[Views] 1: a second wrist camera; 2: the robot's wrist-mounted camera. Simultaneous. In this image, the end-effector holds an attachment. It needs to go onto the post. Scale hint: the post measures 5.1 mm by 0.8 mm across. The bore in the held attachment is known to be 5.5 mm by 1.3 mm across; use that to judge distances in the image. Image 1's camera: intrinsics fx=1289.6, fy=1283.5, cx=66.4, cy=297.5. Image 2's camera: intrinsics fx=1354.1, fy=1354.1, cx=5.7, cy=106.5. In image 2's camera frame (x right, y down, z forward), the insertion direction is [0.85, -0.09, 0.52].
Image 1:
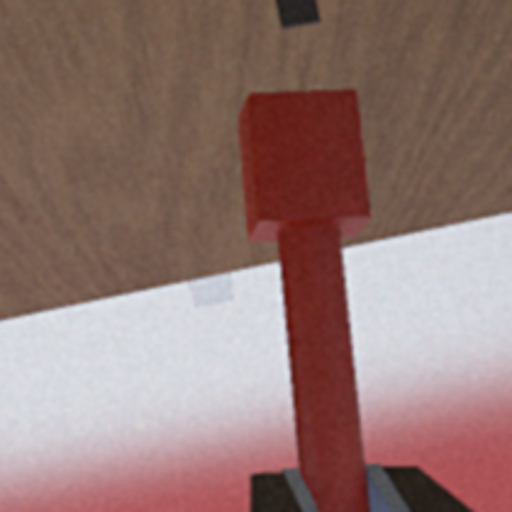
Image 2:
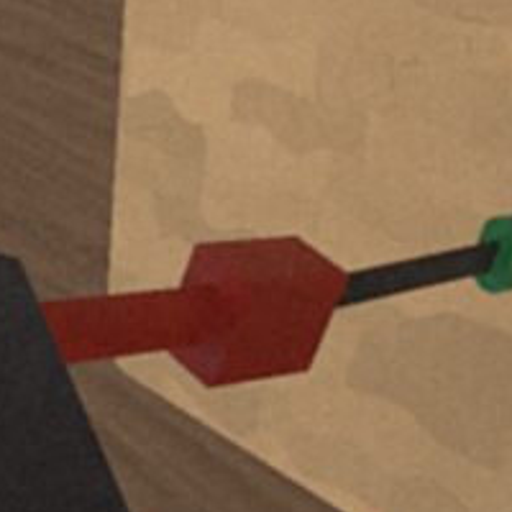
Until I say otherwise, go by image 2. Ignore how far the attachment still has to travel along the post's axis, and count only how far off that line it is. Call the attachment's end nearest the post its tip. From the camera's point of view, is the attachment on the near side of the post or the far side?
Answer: The near side.
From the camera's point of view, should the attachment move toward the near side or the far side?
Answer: Toward the far side.
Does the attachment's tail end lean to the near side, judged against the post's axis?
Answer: Yes
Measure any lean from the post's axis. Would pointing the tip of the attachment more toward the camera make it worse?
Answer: No
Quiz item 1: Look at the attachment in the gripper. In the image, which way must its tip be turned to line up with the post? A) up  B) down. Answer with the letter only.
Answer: A
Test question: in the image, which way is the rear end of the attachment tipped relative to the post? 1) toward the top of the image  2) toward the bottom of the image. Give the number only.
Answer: 1
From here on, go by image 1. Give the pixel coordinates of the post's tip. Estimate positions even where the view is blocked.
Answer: (301, 25)
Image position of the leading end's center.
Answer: (295, 103)
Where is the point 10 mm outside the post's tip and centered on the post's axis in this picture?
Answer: (319, 100)
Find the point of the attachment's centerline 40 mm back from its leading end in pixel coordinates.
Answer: (329, 438)
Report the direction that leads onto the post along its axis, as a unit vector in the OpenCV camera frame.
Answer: [-0.19, -0.97, 0.17]
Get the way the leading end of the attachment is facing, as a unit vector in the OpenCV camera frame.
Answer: [-0.05, -0.97, 0.23]
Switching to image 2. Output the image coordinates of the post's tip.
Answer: (333, 292)
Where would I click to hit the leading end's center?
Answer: (302, 303)
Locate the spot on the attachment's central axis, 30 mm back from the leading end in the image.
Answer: (99, 328)
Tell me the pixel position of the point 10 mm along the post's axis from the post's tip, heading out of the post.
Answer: (270, 306)
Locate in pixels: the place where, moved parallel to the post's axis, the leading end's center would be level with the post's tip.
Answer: (376, 286)
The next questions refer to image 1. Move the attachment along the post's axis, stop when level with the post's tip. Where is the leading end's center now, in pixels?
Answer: (274, 13)
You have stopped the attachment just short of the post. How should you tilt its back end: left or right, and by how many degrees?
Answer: Right, 7°
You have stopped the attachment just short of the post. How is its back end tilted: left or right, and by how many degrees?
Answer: Left, 7°
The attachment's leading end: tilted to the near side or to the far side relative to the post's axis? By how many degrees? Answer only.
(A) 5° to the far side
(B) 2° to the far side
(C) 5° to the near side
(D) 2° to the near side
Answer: A
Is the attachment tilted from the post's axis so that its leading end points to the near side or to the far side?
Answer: Far side
